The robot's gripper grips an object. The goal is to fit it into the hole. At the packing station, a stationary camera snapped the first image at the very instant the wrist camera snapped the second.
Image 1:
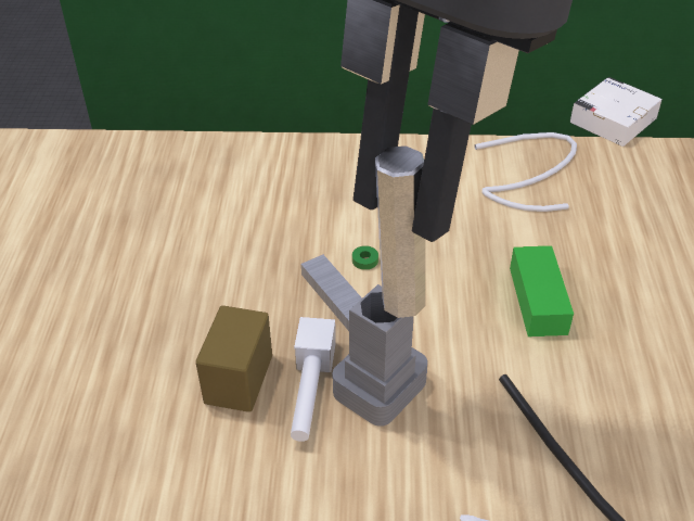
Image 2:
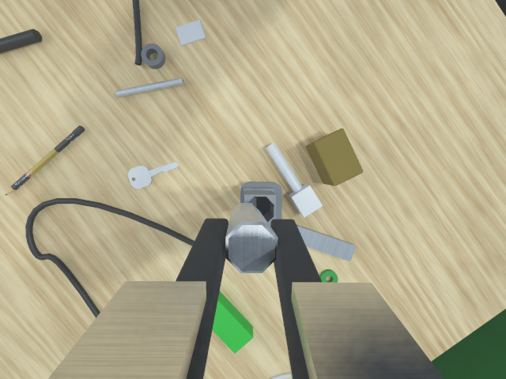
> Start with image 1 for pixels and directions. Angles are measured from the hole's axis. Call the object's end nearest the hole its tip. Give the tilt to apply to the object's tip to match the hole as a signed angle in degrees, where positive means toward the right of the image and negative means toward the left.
-3.4°

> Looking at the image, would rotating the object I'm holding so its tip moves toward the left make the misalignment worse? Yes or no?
No

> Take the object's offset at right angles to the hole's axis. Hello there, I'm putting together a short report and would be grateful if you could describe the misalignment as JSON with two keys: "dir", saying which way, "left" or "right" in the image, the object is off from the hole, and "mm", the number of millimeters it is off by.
{"dir": "right", "mm": 12}

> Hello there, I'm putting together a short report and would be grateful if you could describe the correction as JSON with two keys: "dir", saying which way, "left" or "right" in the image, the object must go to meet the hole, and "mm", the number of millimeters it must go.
{"dir": "left", "mm": 12}

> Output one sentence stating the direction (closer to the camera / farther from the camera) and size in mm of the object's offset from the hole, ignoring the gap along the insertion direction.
The object is 3 mm closer to the camera.

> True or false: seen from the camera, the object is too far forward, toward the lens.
True
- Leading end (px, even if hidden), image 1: (403,303)
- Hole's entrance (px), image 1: (382,307)
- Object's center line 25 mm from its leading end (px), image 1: (403,270)
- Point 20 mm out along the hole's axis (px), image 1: (382,281)
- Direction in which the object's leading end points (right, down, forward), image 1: [0.06, 0.72, 0.69]
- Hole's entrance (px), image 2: (259,210)
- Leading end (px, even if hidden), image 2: (245,216)
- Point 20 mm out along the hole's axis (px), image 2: (260,214)
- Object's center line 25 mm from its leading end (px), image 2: (246,221)
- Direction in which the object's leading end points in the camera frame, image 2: [-0.06, -0.04, 1.00]
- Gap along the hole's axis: 8 mm
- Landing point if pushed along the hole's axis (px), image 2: (245,215)
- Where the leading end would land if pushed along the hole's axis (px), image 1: (403,312)

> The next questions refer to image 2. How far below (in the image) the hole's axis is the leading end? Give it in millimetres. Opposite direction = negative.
4
